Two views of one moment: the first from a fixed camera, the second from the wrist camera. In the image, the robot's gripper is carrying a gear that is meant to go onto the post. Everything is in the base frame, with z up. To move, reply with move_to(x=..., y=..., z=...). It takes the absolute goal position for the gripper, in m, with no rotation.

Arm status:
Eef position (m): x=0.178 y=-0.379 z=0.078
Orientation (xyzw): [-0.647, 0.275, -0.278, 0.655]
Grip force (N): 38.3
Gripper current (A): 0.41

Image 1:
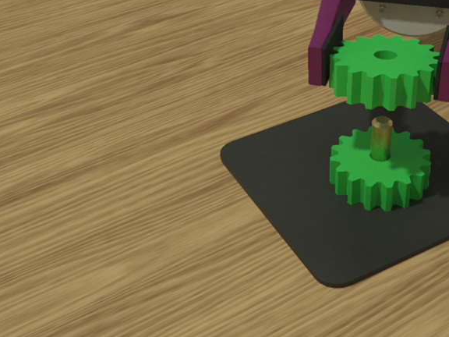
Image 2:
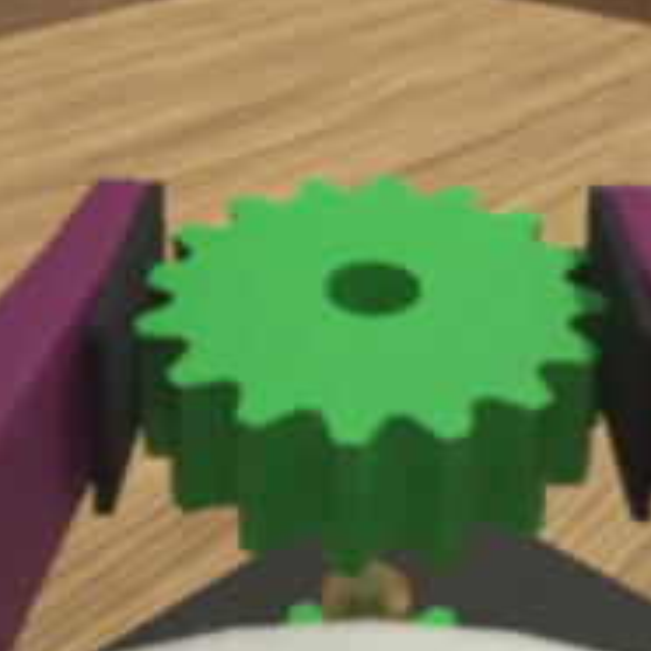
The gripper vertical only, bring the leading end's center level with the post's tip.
move_to(x=0.178, y=-0.379, z=0.056)
